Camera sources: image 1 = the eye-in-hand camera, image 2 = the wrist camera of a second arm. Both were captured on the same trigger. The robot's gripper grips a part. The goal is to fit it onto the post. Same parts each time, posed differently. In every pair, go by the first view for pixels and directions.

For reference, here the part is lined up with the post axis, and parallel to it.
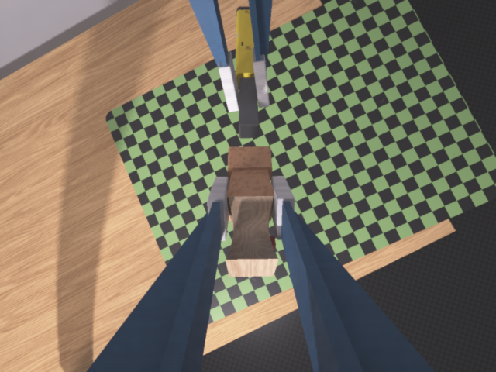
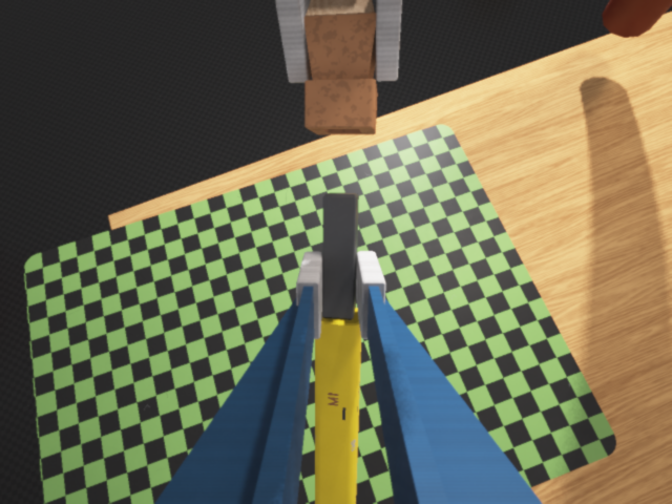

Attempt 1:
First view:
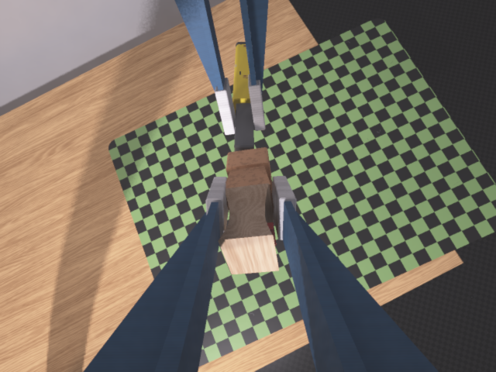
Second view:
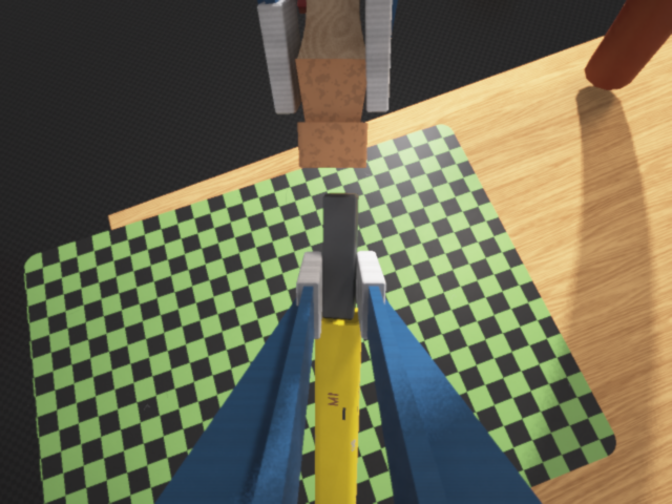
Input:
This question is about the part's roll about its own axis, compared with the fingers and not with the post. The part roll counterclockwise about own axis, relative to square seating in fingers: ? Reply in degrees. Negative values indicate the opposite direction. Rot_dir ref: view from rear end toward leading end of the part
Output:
+9
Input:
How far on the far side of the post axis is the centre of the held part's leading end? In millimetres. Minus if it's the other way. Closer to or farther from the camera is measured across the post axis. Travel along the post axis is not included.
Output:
-0.3
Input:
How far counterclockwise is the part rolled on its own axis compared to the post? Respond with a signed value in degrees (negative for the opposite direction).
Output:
+9

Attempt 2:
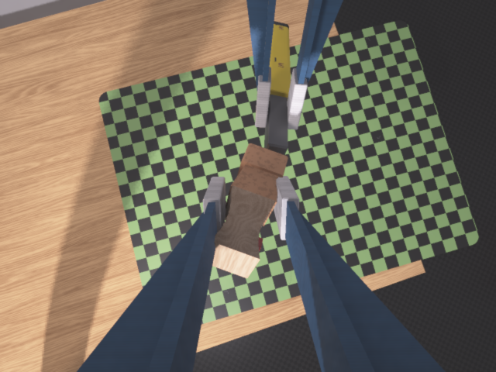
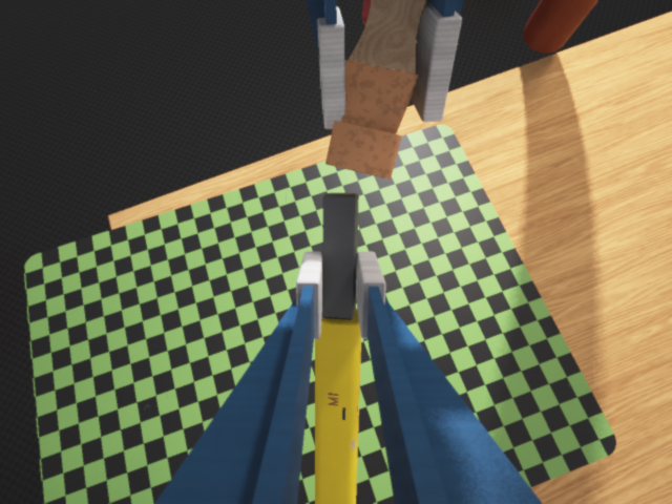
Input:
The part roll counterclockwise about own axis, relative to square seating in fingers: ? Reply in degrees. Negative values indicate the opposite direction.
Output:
-12
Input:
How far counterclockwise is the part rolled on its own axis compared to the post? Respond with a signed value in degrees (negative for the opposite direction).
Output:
-1
